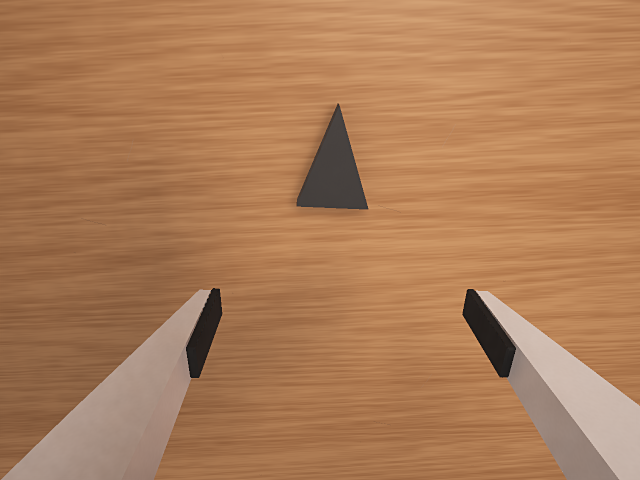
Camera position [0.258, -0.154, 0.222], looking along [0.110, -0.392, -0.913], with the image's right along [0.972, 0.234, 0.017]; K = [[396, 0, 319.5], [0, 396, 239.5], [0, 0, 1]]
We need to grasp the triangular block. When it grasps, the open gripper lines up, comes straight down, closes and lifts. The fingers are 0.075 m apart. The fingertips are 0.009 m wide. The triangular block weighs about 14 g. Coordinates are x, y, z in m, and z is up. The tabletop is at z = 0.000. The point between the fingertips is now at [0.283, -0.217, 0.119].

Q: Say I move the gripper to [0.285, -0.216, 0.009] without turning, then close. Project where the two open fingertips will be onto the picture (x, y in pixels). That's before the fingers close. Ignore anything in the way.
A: [267, 194] and [400, 195]

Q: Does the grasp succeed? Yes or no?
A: Yes
